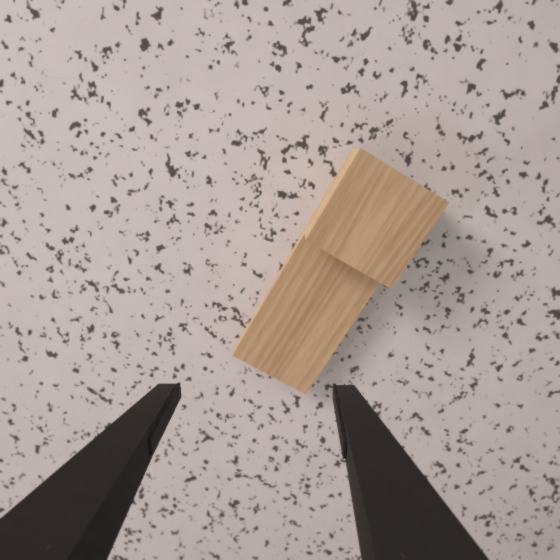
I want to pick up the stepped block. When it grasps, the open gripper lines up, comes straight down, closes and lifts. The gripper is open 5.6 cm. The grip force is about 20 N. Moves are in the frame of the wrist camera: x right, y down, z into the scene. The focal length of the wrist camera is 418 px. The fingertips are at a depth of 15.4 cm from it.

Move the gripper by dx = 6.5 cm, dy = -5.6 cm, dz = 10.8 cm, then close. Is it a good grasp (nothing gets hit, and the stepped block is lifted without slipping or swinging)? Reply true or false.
false

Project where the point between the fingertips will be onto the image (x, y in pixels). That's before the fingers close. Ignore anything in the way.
(370, 256)

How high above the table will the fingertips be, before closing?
1.3 cm

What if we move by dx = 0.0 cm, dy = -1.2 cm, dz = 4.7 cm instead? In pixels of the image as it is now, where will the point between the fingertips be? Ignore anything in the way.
(261, 338)

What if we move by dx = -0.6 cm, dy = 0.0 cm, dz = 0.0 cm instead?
(241, 390)

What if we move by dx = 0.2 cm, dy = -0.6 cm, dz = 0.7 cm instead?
(261, 370)

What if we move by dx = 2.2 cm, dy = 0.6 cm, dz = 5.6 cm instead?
(305, 373)

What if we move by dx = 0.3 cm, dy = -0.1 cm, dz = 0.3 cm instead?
(263, 384)

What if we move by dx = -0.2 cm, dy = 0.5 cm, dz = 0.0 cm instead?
(250, 402)

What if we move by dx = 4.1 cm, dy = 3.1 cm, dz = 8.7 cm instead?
(335, 404)

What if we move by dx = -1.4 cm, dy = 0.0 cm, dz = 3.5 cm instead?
(229, 369)
